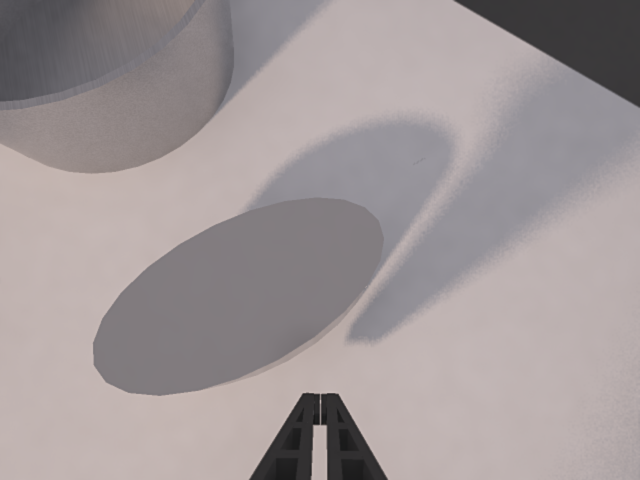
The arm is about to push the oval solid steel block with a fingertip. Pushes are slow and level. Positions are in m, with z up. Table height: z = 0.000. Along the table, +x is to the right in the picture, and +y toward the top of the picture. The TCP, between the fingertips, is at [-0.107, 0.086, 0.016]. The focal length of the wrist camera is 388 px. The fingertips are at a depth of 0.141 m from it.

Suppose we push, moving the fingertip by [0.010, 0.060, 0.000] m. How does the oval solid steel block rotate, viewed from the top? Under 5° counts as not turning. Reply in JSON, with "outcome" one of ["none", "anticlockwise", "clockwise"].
{"outcome": "anticlockwise"}

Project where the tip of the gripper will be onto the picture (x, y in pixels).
[344, 240]

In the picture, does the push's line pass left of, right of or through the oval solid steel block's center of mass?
Right of it
